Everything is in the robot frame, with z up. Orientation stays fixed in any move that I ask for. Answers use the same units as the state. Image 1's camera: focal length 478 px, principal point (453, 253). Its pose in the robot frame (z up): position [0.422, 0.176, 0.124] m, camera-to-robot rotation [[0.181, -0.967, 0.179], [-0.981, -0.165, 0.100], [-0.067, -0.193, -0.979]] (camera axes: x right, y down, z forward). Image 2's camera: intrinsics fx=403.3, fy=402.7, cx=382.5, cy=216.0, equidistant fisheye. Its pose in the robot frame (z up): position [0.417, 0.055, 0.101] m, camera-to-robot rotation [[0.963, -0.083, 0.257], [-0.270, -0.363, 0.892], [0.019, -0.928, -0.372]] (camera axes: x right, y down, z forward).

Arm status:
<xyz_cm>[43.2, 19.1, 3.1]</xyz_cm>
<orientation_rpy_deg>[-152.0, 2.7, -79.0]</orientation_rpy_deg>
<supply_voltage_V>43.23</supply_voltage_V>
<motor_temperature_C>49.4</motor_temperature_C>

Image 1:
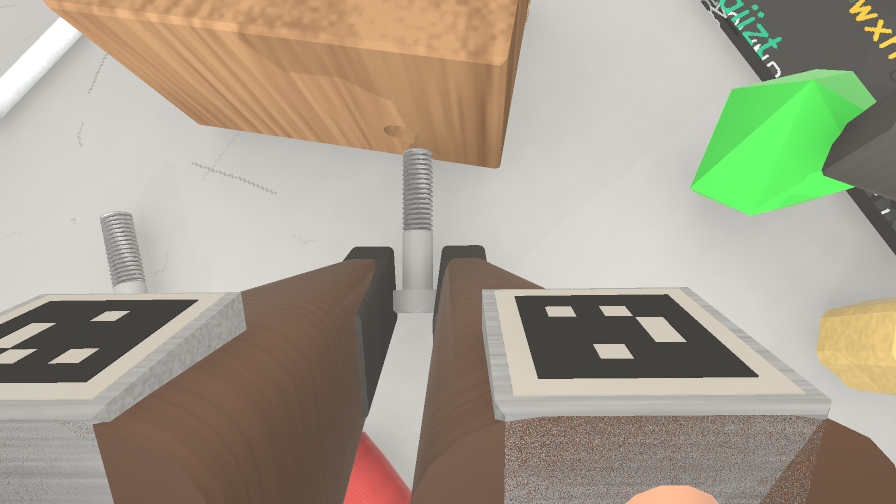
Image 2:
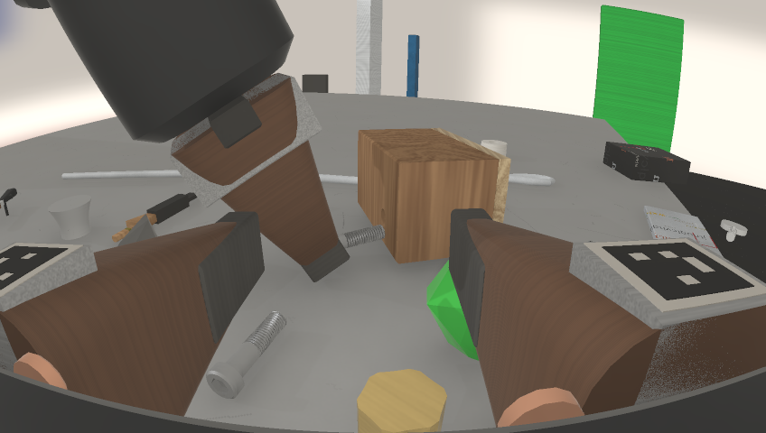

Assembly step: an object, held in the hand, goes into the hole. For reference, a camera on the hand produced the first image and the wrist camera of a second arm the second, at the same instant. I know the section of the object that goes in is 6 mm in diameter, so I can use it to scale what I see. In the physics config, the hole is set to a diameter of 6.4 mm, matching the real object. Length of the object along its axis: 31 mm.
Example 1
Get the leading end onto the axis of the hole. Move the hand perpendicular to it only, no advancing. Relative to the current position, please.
[0.0, 0.3, 0.5]
